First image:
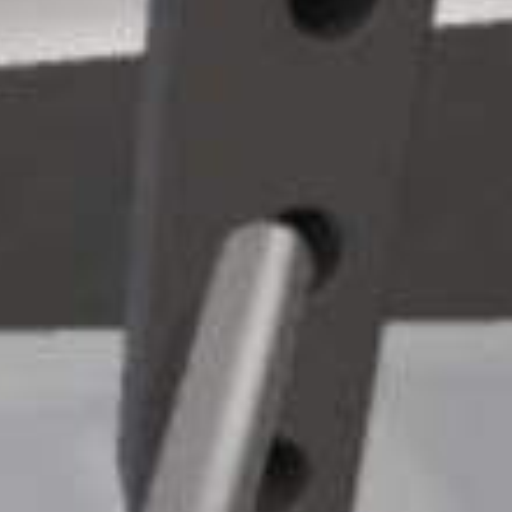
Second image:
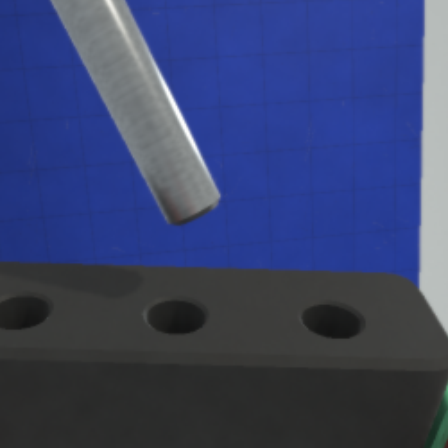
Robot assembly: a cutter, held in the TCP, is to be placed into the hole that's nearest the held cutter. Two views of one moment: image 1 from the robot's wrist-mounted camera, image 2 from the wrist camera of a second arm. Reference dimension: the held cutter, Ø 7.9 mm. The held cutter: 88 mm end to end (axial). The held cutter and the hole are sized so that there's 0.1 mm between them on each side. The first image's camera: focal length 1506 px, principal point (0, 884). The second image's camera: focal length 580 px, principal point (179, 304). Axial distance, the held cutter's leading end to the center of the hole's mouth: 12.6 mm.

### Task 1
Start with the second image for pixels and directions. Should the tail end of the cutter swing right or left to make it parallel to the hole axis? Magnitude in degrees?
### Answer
right, 29 deg
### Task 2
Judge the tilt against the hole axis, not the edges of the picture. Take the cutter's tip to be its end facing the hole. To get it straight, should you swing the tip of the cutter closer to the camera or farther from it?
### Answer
farther
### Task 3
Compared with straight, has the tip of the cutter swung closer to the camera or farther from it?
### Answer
closer
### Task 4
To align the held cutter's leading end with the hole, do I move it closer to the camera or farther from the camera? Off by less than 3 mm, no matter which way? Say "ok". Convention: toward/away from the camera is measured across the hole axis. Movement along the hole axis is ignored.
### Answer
closer
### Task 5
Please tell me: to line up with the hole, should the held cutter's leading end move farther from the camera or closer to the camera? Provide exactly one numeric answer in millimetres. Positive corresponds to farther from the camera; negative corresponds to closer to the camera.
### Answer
-5.3
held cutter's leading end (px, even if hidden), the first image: (267, 256)
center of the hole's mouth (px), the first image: (300, 255)
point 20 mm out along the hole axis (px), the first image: (340, 308)
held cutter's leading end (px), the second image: (196, 214)
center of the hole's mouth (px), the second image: (176, 314)
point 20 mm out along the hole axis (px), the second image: (180, 177)
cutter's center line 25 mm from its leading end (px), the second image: (104, 32)
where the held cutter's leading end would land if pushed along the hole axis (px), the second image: (192, 293)
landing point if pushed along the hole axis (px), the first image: (247, 226)
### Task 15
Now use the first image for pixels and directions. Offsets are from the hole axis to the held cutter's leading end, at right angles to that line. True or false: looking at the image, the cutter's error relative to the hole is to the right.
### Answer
False
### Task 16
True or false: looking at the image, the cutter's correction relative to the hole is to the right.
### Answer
True
